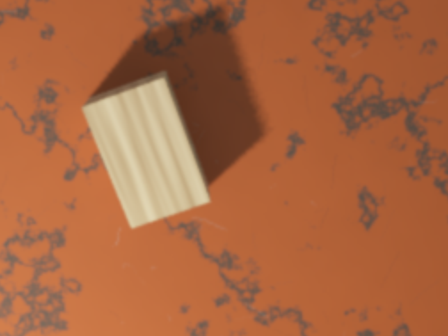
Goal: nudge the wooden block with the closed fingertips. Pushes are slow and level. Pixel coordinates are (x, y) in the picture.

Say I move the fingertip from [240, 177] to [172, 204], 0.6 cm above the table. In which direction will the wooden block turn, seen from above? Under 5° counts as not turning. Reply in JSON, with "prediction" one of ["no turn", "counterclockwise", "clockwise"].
{"prediction": "clockwise"}

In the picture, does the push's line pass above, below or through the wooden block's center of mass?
Below it

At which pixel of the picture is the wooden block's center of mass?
[148, 149]
